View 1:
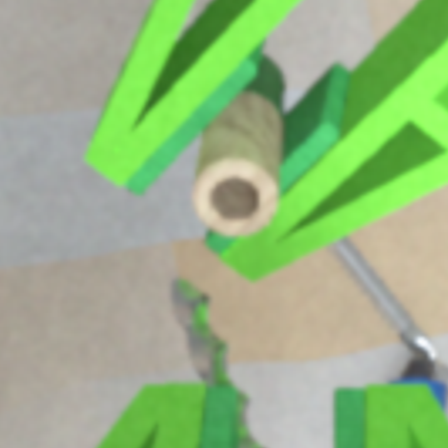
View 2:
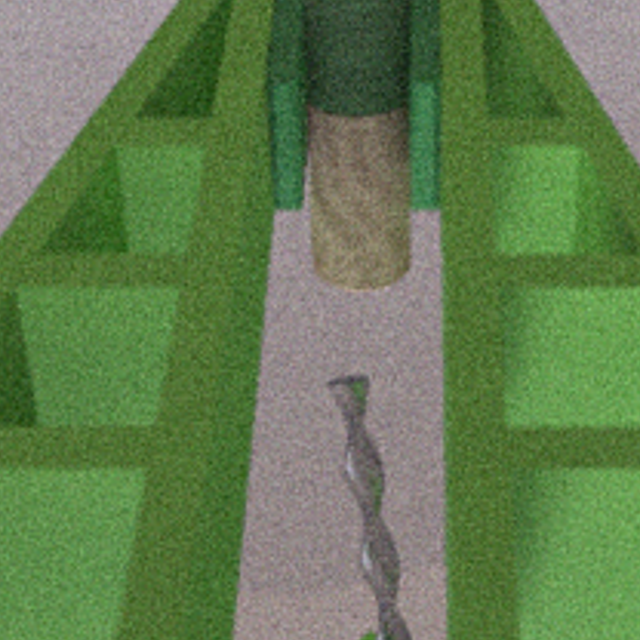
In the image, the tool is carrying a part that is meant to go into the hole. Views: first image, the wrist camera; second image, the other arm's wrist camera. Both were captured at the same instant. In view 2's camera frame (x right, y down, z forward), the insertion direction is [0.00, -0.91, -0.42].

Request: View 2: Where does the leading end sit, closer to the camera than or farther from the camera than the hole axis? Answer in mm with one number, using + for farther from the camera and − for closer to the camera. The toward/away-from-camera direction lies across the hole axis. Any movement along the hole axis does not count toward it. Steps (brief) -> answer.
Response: View 2: leading end at (347, 380), hole at (361, 268)
View 1: leading end at (187, 290), hole at (235, 200)
Let g be the gap along the axis, d the offset away from view 2's camera, and s the offset to the right in view 2
s ≈ -1.2 mm
In view 2 it looks 8.6 mm out along the axis: 0.85 g - 0.52 d = 8.6
In view 1 it looks 7.5 mm out along the axis: 0.45 g + 0.73 d + 0.52 s = 7.5
Solving: g = 12.3 mm, d = 3.6 mm
=> 3.6
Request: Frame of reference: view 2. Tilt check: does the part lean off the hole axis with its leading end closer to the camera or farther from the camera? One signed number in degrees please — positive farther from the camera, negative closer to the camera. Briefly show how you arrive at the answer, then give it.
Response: Leading end at (347, 380)
20 mm back along its center line: (386, 607)
If it were straight, that would be at (351, 581)
The difference has a component of 32.8 px closer to the camera
At about 8.54 px/mm, that's 32.8 / 8.54 = 3.8 mm
Its back end leans asin(3.8 / 20) = 11° that way, so its leading end points farther from the camera
=> 11
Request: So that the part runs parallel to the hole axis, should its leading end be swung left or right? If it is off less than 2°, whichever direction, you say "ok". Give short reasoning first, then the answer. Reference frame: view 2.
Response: Leading end at (347, 380)
20 mm back along its center line: (386, 607)
If it were straight, that would be at (351, 581)
The difference has a component of 34.2 px right
At about 12.28 px/mm, that's 34.2 / 12.28 = 2.8 mm
Its back end leans asin(2.8 / 20) = 8° that way, so its leading end points left
=> Right
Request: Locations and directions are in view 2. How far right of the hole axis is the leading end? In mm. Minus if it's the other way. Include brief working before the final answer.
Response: Leading end at (347, 380), hole at (361, 268)
Gap along the axis ≈ 12.3 mm
Pushed straight in, it lands at (345, 243)
Its miss has a component of 16.2 px left
Scale that way ≈ 13.55 px/mm
Offset = 16.2 / 13.55 = 1.2 mm
=> -1.2
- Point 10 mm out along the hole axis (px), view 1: (228, 257)
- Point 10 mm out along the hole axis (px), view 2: (363, 381)
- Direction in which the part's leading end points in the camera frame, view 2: [-0.15, -0.96, -0.24]
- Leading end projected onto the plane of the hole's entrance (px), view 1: (197, 219)
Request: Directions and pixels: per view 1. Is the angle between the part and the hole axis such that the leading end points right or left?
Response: Left
